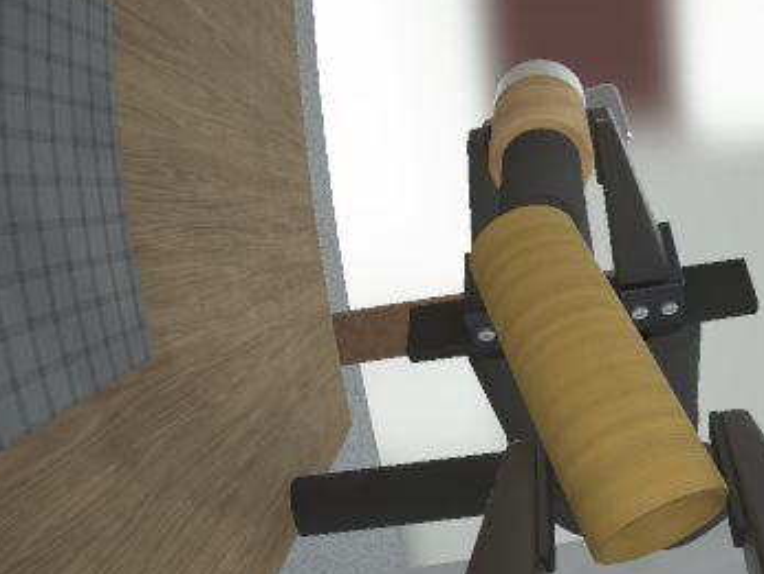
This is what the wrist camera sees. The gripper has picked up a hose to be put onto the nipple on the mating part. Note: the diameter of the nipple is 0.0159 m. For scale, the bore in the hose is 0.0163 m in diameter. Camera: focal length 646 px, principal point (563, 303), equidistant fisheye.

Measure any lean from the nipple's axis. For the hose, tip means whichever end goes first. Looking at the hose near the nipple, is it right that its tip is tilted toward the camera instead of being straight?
Yes
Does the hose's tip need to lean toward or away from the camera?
It needs to lean away from the camera.
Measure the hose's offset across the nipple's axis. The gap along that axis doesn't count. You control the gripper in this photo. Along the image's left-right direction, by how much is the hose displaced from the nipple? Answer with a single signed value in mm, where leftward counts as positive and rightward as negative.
+3 mm
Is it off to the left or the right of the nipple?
left
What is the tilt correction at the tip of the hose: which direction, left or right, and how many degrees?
Right, 19°
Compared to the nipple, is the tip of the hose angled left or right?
Left.
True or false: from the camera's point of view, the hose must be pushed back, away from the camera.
False
